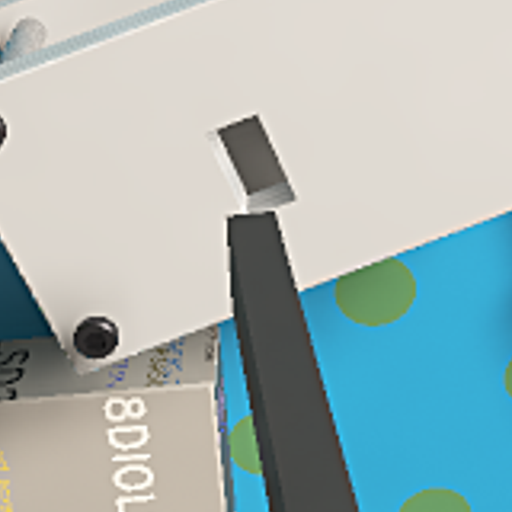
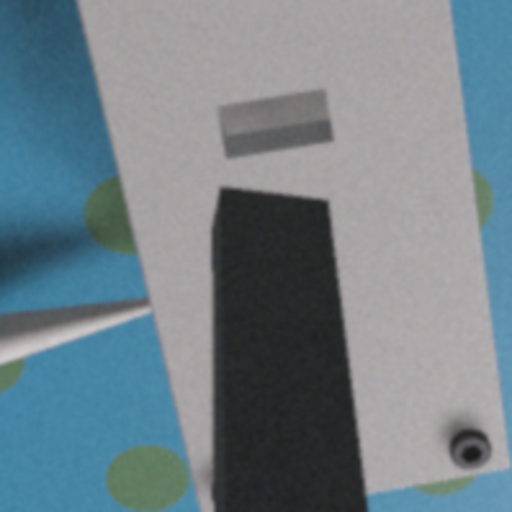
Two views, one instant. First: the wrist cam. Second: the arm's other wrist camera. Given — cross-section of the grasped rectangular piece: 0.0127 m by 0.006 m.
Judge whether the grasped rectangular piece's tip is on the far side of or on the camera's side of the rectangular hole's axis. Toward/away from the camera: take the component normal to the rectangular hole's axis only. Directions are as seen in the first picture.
far side

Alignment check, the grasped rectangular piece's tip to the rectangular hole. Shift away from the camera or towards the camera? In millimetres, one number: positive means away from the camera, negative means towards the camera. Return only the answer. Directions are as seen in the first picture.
-1.1

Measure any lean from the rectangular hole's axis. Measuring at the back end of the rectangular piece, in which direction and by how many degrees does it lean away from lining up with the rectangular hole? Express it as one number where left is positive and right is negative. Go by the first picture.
-7°

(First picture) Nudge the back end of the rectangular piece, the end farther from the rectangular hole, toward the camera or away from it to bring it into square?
Away from it

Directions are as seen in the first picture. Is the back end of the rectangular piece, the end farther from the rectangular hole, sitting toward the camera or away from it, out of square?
Toward the camera

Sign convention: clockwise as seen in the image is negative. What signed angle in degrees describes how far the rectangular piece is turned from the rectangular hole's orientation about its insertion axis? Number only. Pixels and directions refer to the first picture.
-20

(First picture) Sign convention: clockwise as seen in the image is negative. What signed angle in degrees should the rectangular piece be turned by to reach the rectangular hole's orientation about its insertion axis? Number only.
20
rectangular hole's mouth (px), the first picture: (251, 167)
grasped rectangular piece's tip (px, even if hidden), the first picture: (252, 257)
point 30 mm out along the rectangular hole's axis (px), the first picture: (246, 274)
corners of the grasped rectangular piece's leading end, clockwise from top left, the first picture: (232, 218), (268, 214), (272, 294), (237, 298)
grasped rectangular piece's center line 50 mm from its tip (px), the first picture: (307, 498)
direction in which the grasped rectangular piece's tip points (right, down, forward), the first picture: [-0.26, -0.31, 0.91]
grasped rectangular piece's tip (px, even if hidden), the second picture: (269, 209)
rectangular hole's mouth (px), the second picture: (275, 124)
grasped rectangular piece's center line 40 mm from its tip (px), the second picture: (286, 455)
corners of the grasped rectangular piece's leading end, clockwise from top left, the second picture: (225, 188), (320, 200), (313, 230), (219, 219)
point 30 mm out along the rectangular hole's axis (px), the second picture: (281, 233)
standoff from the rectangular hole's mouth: 23.7 mm
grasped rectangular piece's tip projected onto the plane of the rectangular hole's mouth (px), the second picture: (266, 126)
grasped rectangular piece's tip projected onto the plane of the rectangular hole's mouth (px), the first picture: (255, 174)
